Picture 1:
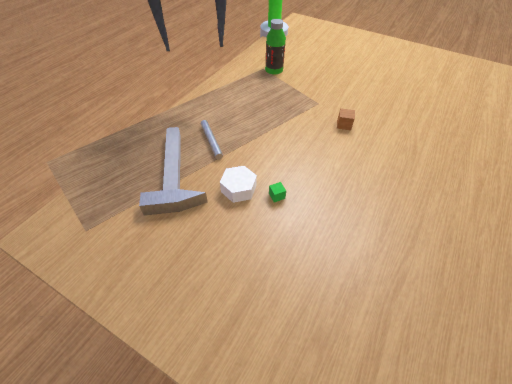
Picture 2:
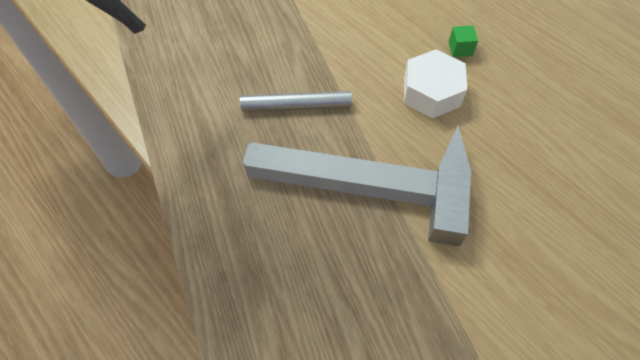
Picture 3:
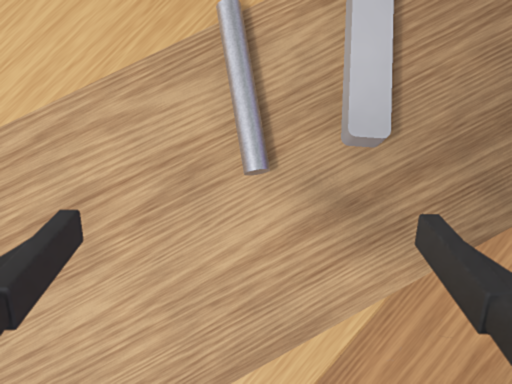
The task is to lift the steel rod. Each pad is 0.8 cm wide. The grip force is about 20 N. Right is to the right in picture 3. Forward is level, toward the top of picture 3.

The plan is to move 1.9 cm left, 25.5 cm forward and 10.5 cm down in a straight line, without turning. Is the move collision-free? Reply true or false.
true
